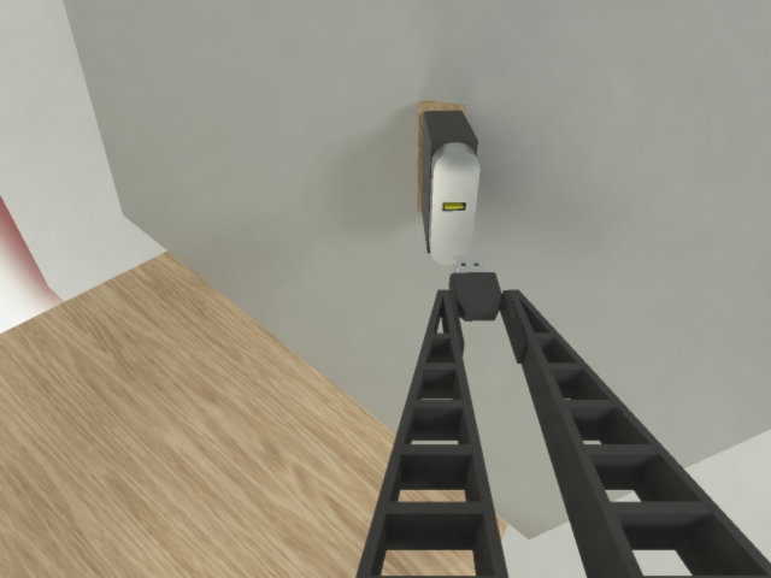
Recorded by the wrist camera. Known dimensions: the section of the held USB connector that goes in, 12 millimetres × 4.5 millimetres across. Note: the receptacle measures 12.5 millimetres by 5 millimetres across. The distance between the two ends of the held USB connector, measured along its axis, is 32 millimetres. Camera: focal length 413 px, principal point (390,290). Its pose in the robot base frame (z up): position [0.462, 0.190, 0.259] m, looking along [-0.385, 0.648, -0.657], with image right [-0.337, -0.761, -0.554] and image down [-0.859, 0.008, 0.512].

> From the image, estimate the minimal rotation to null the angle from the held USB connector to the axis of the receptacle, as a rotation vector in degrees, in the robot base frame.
[1, 8, 5]
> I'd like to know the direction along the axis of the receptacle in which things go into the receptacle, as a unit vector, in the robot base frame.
[0.21, 0.51, -0.83]
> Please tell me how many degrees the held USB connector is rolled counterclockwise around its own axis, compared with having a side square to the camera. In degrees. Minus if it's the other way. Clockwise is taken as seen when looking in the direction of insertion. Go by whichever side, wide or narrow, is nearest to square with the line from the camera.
-17.4
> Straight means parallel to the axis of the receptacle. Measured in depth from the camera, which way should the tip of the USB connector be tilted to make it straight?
Away from the camera
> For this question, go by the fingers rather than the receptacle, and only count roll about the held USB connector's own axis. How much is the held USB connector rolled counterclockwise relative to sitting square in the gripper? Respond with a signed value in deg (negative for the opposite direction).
-0.2
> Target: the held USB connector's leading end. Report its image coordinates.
(467,259)
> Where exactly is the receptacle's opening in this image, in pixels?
(454,206)
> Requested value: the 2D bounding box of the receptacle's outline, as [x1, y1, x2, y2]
[442, 202, 466, 211]
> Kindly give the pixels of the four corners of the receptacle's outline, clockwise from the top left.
(442,202), (466,202), (465,210), (442,211)
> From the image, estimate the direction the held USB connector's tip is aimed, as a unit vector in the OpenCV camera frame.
[-0.03, -0.72, 0.69]
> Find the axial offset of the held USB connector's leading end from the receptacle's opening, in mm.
54.2
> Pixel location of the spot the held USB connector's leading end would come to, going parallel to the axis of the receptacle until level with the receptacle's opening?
(451,204)
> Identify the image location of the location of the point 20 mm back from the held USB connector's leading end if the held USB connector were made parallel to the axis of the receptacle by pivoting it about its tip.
(474,287)
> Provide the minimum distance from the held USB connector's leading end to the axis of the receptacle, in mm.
2.0
